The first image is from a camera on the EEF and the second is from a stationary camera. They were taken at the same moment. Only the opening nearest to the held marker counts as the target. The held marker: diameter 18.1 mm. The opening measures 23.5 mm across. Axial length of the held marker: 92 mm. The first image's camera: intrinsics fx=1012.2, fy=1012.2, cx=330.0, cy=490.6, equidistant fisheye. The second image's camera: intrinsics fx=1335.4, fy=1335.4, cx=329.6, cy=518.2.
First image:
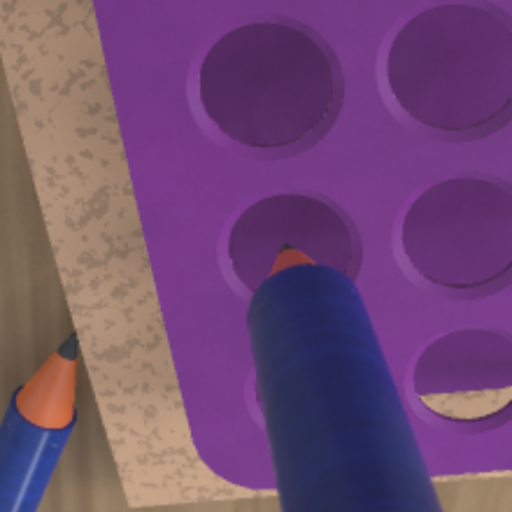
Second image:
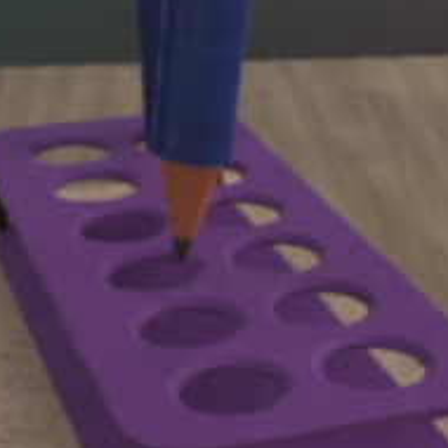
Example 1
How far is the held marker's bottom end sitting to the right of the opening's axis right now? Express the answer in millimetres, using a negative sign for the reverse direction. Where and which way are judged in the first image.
-0.6

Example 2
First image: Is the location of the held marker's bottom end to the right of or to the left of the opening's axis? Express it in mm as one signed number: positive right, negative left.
-0.6

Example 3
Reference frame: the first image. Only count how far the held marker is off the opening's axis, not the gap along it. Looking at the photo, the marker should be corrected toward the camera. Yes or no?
No

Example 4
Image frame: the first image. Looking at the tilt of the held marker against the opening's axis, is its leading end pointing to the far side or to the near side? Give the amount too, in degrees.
Far side, 2°

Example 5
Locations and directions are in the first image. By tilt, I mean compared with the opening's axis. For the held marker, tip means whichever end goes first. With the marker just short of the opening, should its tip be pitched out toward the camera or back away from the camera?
Out toward the camera

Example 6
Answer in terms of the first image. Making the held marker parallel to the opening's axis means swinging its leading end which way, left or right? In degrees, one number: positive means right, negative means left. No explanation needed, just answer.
+9

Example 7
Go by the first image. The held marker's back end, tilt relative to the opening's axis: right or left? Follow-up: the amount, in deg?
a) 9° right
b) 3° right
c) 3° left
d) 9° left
a

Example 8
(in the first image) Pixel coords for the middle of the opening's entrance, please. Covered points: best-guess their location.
(289, 253)

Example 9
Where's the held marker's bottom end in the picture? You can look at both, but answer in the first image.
(286, 248)

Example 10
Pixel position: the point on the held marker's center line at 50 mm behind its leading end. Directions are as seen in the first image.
(331, 407)

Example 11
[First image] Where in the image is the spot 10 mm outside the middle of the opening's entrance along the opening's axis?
(287, 279)

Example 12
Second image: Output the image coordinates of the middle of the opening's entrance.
(188, 321)

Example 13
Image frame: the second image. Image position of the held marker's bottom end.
(180, 260)

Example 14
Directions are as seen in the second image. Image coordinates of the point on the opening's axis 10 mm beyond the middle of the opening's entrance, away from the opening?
(186, 282)

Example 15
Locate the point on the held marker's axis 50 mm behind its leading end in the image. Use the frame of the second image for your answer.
(203, 38)

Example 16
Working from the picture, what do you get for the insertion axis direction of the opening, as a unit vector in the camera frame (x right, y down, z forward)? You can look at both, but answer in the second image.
[-0.01, 0.83, 0.55]

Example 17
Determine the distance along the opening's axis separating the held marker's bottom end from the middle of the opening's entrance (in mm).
12.1 mm

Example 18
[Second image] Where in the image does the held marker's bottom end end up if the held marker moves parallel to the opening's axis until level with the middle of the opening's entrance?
(183, 308)

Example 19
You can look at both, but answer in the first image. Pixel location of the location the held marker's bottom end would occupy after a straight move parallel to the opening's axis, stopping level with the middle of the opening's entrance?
(288, 218)

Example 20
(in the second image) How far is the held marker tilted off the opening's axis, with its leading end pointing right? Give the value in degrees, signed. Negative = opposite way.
-9

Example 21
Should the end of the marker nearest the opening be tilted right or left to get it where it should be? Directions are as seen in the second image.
right
